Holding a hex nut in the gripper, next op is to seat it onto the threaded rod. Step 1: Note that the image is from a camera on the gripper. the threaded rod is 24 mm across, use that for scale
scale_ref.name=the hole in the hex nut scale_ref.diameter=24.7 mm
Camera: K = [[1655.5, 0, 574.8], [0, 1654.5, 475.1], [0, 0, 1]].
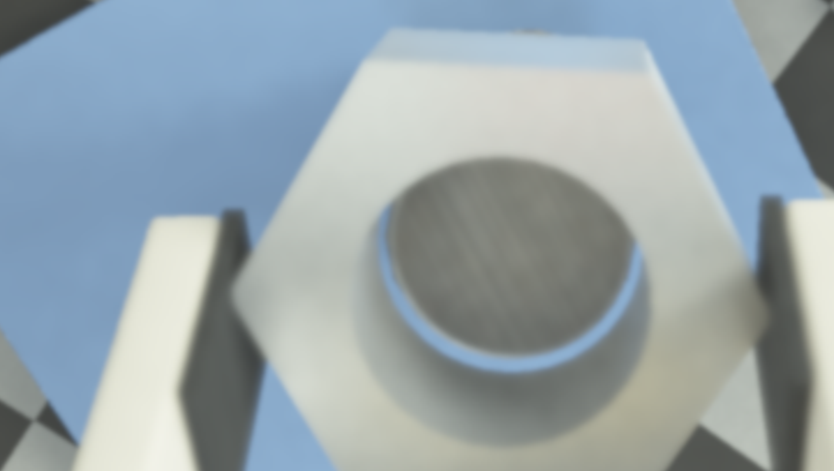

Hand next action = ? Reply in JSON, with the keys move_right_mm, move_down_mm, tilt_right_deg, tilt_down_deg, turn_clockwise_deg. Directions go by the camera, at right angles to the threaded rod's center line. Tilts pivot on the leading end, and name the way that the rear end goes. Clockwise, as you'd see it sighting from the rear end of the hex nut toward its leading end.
{"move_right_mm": 0.0, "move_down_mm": 0.3, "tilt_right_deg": 0, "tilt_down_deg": 0, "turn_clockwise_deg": 0}
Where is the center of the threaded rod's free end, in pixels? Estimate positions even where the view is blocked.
[510, 244]
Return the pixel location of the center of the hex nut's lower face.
[510, 245]
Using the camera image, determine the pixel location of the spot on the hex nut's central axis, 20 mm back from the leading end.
[501, 305]
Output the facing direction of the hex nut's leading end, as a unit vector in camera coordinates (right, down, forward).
[0.00, -0.37, 0.93]
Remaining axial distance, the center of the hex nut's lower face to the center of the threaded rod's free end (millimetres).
Hard to tell when looking along the axis: roughly 0 to 4 mm. A look from the side would settle it.
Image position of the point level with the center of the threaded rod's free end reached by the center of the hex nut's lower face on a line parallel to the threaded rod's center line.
[511, 241]
